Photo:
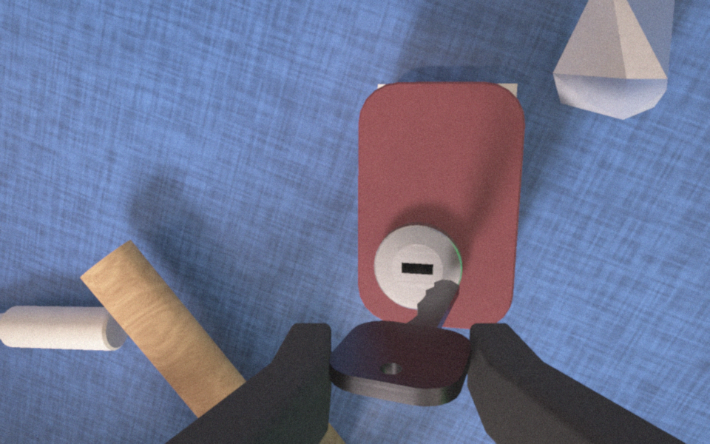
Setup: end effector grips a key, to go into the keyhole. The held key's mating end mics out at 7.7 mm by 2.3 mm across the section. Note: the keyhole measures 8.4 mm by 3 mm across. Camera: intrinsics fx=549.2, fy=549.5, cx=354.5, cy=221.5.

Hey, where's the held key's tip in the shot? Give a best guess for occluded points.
x=446, y=283
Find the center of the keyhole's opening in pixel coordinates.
x=417, y=268
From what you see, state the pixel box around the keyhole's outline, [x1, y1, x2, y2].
[401, 262, 433, 275]
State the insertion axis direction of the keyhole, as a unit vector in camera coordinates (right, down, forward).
[0.20, -0.22, 0.95]
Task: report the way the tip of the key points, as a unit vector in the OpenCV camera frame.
[0.35, -0.23, 0.91]
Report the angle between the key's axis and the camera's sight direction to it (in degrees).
23 deg
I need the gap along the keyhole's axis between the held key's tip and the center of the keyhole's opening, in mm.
3 mm
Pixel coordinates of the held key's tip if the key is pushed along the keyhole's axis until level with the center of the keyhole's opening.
x=447, y=279
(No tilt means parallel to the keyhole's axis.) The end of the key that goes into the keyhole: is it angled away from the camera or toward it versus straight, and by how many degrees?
Toward the camera, 2°
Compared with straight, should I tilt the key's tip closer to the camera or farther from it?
Farther from the camera.
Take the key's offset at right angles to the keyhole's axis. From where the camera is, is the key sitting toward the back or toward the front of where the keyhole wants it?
back
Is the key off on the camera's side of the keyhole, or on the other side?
the other side
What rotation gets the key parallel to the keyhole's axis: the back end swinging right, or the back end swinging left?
right
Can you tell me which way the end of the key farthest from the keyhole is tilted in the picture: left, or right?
Left
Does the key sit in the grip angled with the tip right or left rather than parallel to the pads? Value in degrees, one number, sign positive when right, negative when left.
+20
